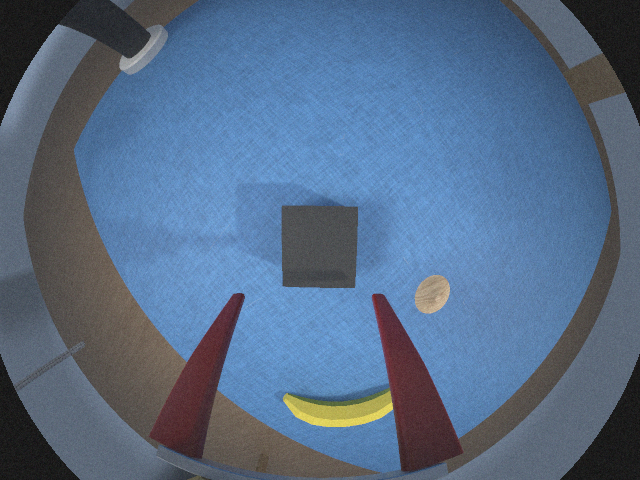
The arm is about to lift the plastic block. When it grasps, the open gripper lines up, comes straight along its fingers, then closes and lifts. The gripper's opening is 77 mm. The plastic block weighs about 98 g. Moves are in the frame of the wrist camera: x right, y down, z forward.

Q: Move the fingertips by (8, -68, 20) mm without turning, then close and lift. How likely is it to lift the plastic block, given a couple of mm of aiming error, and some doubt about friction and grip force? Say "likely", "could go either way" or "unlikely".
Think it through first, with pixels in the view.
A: Open fingertips: (265, 191) and (376, 189)
Their height above the table: 32 mm
Way in: clear.
Between the pads: nothing. They close 3 mm to the side of it.
Answer: unlikely
